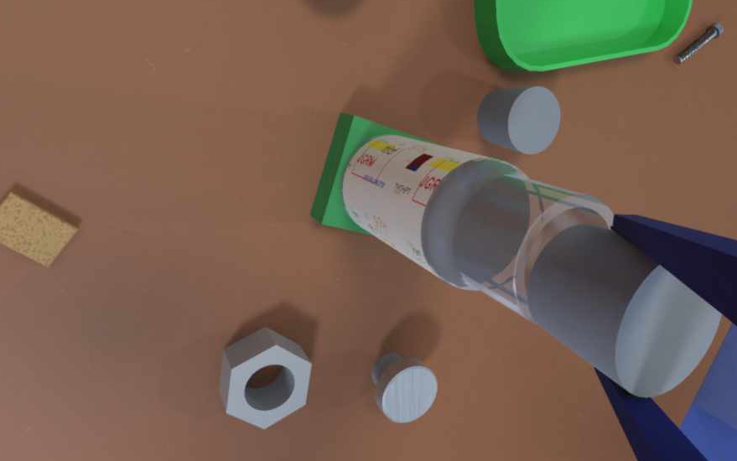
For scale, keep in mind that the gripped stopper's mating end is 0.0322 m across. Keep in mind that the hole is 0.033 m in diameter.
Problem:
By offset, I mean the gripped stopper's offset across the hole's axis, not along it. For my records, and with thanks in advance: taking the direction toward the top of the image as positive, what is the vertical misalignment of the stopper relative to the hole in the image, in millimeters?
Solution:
-4 mm
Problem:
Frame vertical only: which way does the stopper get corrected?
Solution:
Toward the top
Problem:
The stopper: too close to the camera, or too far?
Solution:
Too close
